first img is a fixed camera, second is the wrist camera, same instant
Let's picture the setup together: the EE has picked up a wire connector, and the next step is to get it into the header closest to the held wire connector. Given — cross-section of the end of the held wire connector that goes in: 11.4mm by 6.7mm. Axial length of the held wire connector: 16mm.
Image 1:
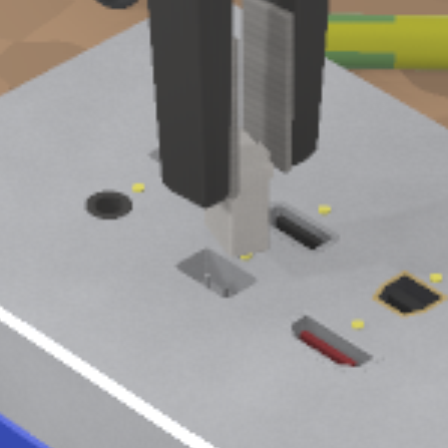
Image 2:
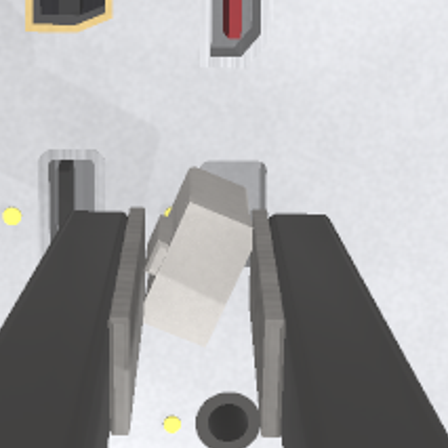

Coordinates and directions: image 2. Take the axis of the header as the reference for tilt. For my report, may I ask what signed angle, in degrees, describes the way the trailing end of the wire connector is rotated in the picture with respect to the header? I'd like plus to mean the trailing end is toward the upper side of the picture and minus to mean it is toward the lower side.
-4°
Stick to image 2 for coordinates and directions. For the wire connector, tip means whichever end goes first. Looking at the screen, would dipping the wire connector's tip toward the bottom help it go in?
Yes
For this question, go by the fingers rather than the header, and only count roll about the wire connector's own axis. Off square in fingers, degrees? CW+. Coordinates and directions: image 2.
+23°
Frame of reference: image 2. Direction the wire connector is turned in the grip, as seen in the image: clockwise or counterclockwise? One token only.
clockwise
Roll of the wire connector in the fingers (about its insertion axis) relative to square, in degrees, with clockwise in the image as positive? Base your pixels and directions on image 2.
23°
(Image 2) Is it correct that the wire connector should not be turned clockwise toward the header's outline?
Yes
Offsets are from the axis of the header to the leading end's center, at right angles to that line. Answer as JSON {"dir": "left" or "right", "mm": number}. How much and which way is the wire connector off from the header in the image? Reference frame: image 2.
{"dir": "left", "mm": 4.0}
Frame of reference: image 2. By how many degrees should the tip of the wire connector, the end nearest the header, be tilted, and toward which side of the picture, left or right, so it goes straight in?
4° to the left
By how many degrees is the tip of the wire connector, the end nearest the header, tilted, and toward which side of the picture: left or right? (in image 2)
4° to the right
